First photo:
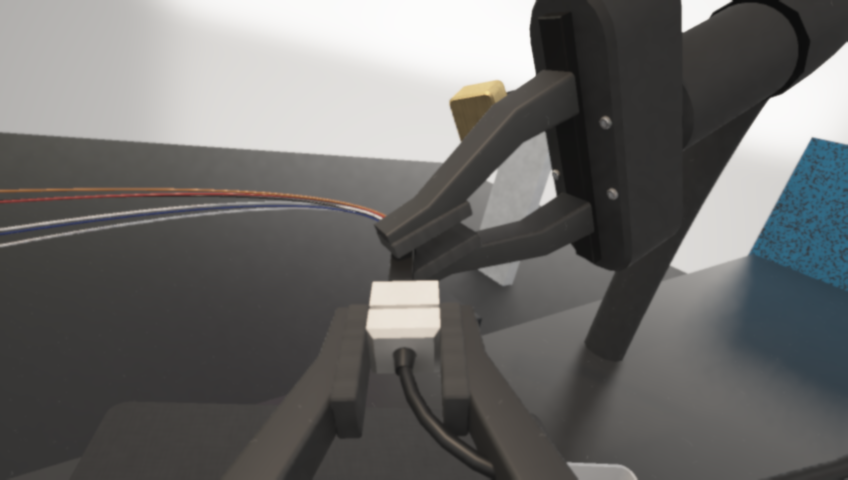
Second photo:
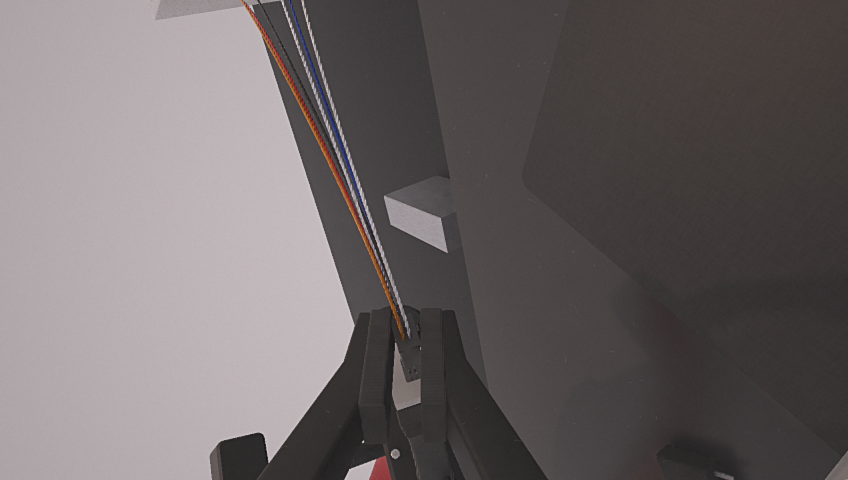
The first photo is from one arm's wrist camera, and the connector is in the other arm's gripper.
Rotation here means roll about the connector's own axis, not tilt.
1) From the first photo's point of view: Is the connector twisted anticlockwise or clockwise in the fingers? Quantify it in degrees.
16 degrees clockwise
